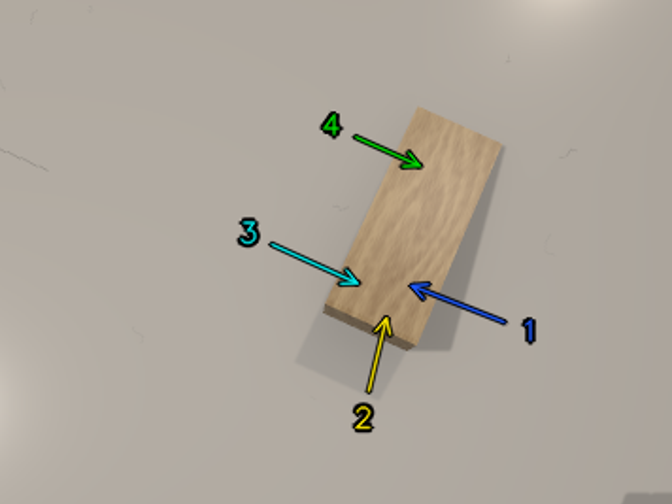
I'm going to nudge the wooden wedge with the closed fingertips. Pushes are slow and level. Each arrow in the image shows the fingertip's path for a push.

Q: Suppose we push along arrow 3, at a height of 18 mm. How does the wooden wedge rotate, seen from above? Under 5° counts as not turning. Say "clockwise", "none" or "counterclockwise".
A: counterclockwise
